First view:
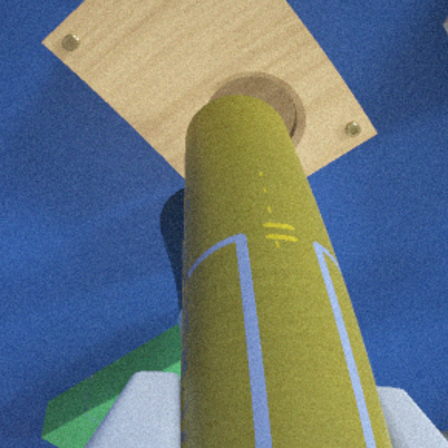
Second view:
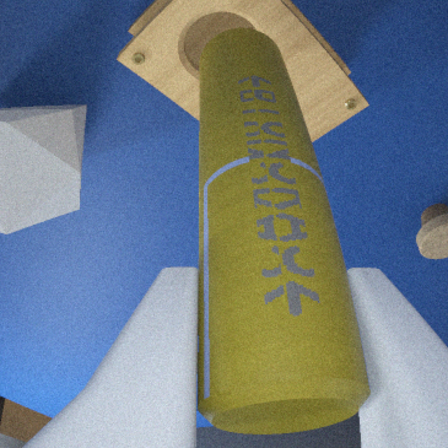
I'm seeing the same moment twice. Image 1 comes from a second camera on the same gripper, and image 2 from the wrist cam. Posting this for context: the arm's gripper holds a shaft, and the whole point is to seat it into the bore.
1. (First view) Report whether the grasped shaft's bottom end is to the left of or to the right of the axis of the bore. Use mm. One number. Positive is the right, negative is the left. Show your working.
Tip at (236, 139), bore at (251, 122)
Gap along the axis ≈ 11.8 mm
Pushed straight in, it lands at (232, 122)
Its miss has a component of 18.7 px to the left
Scale that way ≈ 3.66 px/mm
Offset = 18.7 / 3.66 = 5.1 mm
=> -5.1

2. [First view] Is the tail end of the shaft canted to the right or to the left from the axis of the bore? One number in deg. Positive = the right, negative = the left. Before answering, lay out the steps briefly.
Tip at (236, 139)
50 mm back along its center line: (257, 253)
If it were straight, that would be at (259, 254)
The difference has a component of 2.8 px to the left
At about 5.71 px/mm, that's 2.8 / 5.71 = 0.5 mm
Its tail end leans asin(0.5 / 50) = 1° that way, so its tip points to the right
=> -1
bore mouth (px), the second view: (222, 48)
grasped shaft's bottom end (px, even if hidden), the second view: (240, 62)
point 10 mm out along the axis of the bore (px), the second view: (223, 61)
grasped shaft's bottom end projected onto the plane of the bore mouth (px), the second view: (238, 47)
